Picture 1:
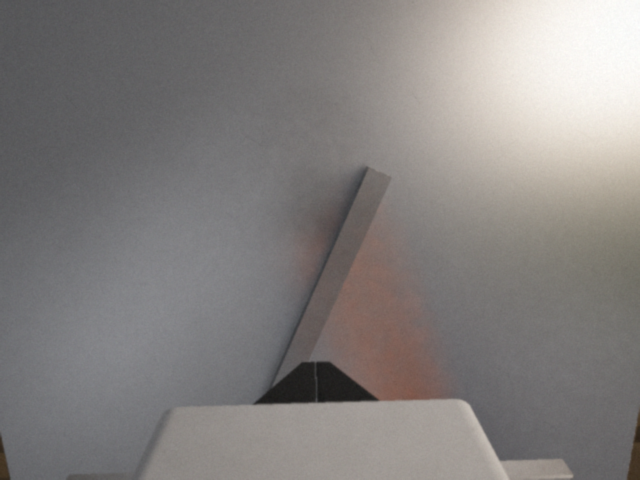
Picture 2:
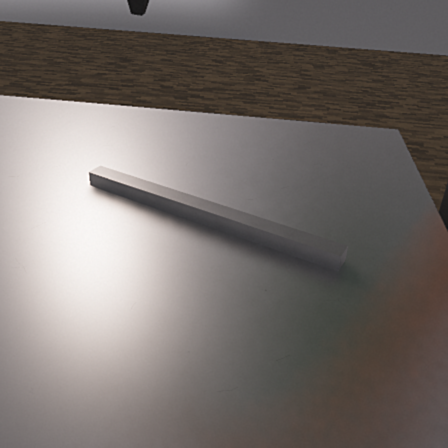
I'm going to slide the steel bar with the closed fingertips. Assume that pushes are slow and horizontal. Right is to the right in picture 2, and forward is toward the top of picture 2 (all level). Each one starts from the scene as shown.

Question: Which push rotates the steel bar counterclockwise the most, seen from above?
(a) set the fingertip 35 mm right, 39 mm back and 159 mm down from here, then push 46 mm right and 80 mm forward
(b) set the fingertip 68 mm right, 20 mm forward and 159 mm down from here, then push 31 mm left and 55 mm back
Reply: (b)

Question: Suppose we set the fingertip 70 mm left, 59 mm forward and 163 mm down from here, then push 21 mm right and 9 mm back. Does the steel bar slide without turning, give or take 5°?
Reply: Yes.

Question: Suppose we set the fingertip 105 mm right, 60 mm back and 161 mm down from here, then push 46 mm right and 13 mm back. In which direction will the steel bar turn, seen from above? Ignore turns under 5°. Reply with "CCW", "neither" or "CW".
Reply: neither

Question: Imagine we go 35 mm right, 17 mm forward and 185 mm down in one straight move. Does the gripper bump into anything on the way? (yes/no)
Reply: yes

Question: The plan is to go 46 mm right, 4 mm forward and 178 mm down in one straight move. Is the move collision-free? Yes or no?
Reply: No

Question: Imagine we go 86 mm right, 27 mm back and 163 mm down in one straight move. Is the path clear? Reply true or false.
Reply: false
